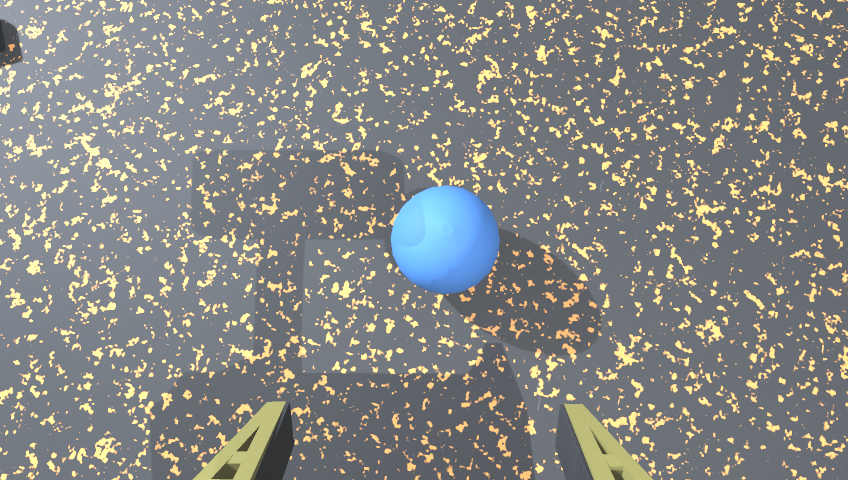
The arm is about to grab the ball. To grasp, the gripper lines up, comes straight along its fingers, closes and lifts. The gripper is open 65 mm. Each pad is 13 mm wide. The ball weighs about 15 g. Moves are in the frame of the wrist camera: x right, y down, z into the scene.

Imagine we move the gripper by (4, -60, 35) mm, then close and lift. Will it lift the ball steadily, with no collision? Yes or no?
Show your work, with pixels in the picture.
Open fingertips: (333, 191) and (539, 192)
Their height above the table: 30 mm
Way in: clear.
The fingers overlap it by 10 mm from their tips.
They meet a corner or a slope.
That's too steep for friction to hold.
Answer: No
